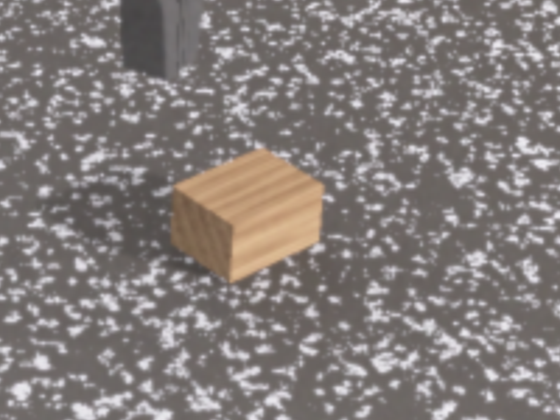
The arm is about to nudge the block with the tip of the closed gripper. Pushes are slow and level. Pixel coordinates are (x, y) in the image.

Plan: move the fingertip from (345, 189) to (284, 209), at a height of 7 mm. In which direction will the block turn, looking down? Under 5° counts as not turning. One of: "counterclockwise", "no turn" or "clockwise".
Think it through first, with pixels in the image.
In the image, it goes mostly left.
The center of mass is at (246, 213). Projected to the push's height, it's at (246, 222).
The push's line passes through the center of mass.
Pushing left, through the center of mass, slides it with almost no turn.
Answer: no turn
